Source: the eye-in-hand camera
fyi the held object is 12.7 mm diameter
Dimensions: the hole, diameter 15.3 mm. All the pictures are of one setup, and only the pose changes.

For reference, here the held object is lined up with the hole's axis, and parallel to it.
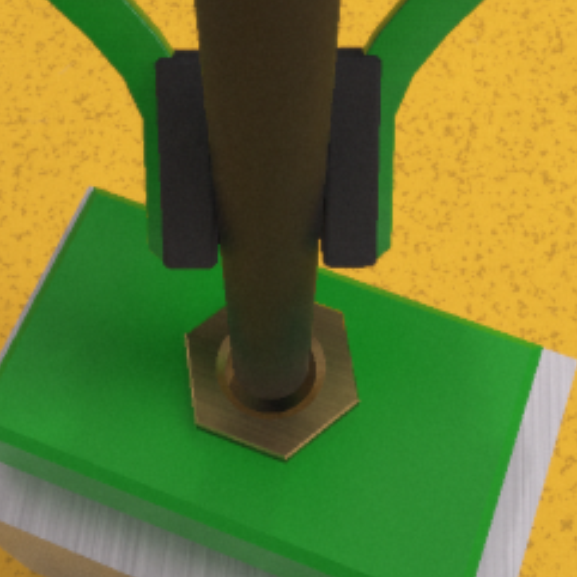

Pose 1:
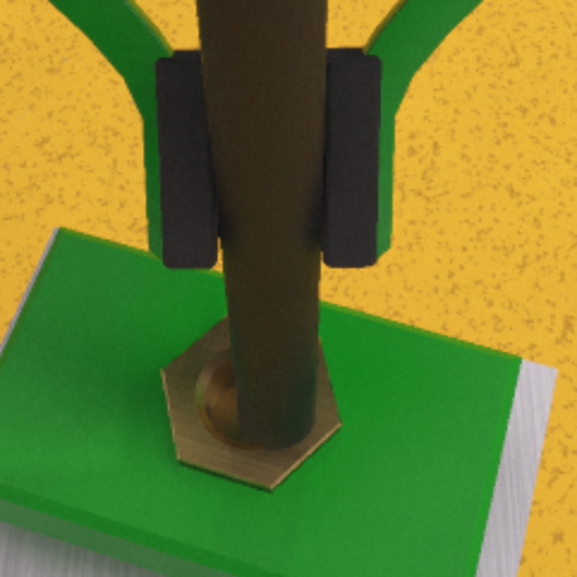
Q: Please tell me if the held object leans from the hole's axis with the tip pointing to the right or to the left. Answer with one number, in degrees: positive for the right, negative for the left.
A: 0
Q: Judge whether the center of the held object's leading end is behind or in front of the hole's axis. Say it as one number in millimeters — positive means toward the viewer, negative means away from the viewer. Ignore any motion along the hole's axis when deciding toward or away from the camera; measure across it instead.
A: +3.6
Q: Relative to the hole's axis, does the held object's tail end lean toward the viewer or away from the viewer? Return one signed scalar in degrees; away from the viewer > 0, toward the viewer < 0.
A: +8
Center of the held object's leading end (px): x=277, y=412
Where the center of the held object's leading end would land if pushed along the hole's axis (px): x=277, y=415
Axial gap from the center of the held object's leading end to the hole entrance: 1.9 mm

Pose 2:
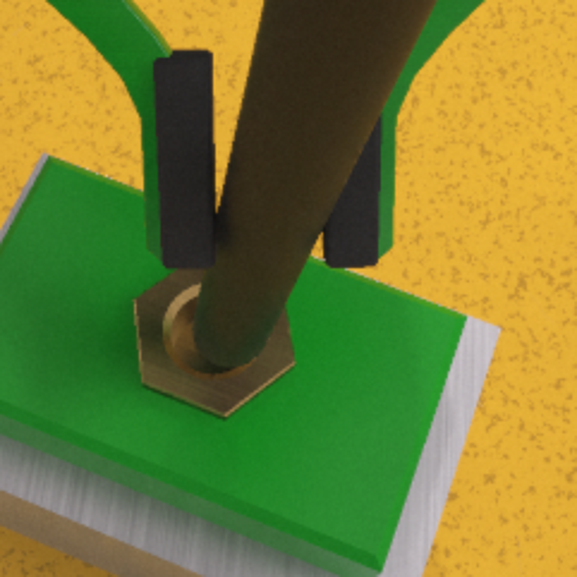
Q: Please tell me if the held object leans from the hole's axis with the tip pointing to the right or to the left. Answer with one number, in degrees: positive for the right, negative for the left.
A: -4
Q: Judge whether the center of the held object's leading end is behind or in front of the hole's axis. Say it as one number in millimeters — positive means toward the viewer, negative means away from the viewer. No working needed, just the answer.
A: +3.9
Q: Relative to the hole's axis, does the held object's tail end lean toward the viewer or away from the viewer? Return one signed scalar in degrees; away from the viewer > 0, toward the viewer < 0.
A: -3
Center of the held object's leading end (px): x=230, y=329
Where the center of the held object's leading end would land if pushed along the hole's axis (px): x=229, y=351
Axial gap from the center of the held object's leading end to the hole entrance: 12.3 mm

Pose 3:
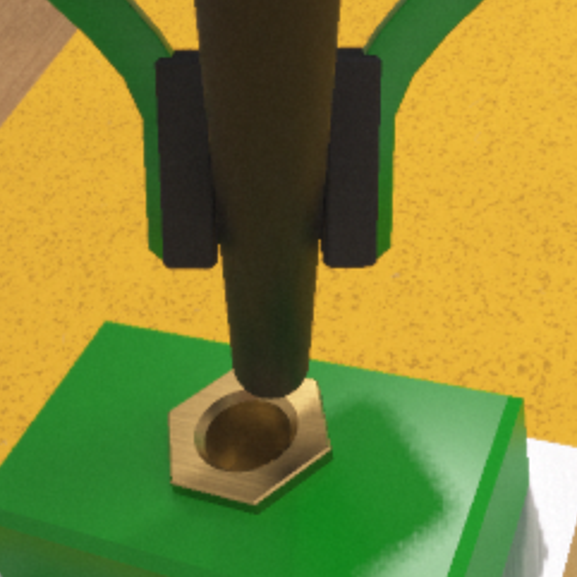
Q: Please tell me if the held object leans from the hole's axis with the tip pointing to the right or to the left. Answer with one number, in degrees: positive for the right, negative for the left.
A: -4
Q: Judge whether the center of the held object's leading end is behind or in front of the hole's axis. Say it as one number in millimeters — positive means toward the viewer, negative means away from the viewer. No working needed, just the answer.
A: -1.0
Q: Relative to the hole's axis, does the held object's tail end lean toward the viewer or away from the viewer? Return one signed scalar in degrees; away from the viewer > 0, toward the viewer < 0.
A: -27
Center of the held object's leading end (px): x=270, y=361
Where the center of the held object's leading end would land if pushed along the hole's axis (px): x=285, y=412
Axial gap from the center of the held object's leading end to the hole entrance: 12.5 mm

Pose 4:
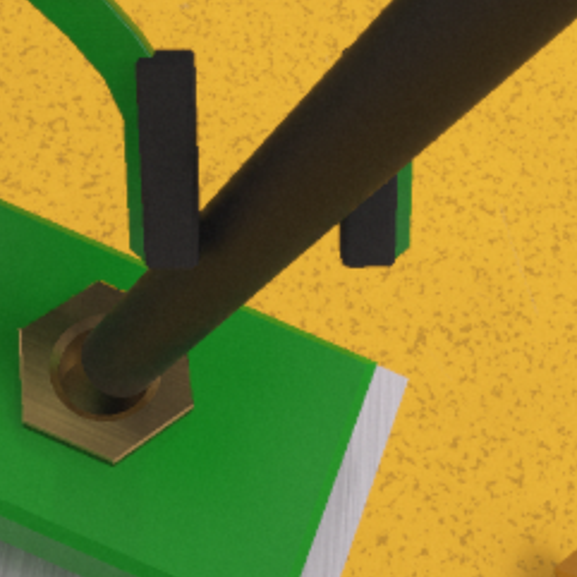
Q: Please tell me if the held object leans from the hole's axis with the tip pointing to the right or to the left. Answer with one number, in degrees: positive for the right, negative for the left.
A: -17
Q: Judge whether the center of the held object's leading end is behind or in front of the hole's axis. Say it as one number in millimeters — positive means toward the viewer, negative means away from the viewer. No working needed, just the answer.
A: -0.3
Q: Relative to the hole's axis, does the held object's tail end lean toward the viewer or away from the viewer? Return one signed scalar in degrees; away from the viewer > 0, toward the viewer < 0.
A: +2
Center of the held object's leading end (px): x=119, y=358
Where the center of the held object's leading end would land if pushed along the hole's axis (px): x=118, y=366
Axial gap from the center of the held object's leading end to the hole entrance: 3.6 mm

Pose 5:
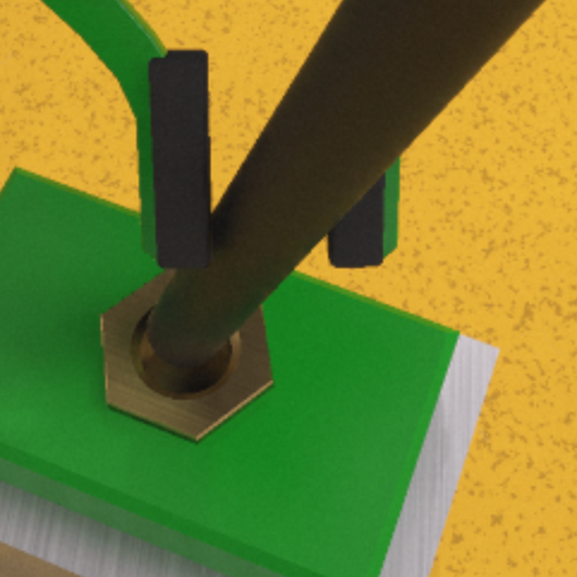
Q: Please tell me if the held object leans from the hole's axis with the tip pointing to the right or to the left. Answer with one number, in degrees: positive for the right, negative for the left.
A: -12
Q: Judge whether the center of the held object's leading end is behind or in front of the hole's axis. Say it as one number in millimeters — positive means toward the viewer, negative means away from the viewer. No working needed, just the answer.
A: -2.3
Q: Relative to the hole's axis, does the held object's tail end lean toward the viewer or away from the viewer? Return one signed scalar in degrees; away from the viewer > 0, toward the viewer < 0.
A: -8
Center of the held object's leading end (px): x=184, y=330
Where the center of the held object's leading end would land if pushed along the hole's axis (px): x=185, y=333
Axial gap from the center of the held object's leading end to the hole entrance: 1.8 mm

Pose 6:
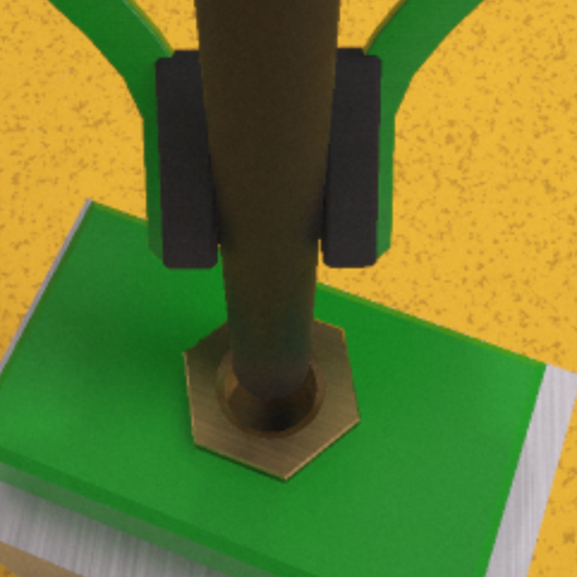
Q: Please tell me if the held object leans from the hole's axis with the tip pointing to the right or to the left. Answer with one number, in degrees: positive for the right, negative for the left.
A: 0
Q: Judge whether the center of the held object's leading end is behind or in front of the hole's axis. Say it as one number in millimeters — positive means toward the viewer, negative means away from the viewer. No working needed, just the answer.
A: -3.4
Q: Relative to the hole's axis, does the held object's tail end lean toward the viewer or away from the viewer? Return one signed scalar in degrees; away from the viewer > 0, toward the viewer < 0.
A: 0
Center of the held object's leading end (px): x=270, y=361
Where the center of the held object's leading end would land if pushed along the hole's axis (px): x=270, y=364
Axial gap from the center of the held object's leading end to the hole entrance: 1.2 mm

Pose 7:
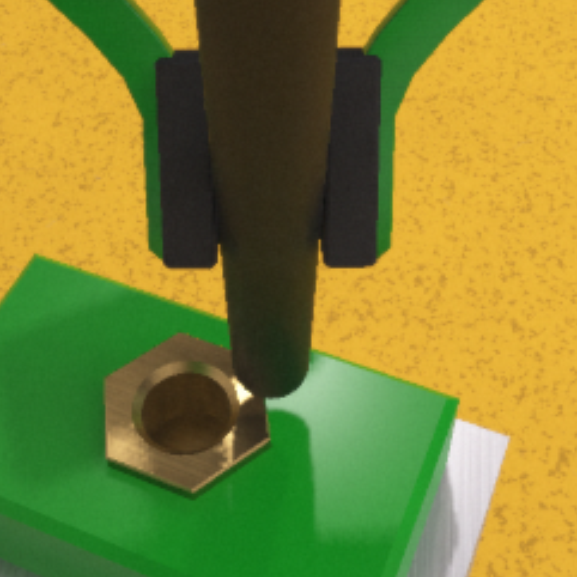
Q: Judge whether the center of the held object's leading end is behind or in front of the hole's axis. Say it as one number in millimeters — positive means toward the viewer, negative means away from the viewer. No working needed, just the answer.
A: -1.7
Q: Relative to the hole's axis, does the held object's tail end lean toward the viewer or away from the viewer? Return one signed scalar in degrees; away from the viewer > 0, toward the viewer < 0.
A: -14
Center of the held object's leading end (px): x=270, y=361
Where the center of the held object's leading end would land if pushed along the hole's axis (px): x=271, y=388
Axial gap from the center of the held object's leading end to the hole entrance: 8.2 mm
